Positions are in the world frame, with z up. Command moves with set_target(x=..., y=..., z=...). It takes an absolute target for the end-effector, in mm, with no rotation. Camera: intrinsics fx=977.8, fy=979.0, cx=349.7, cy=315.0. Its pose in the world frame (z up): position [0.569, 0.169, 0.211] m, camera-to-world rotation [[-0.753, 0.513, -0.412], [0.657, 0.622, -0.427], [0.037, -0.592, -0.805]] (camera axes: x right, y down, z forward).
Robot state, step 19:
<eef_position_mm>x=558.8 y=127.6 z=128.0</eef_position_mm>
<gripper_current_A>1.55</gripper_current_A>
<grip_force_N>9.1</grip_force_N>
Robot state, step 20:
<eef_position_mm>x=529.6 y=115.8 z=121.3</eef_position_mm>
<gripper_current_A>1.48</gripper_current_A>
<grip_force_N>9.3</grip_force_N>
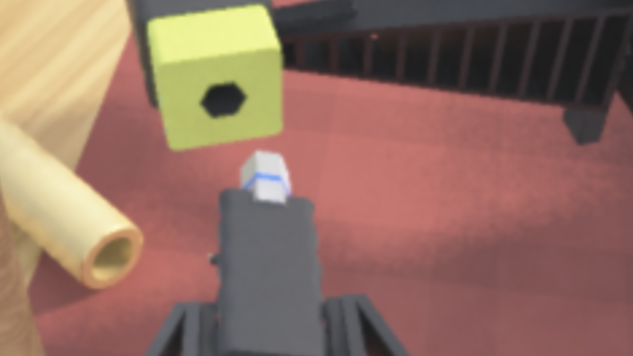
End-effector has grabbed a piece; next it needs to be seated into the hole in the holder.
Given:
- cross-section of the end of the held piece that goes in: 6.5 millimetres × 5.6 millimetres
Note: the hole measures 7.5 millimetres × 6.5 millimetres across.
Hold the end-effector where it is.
set_target(x=529.6, y=115.8, z=121.3)
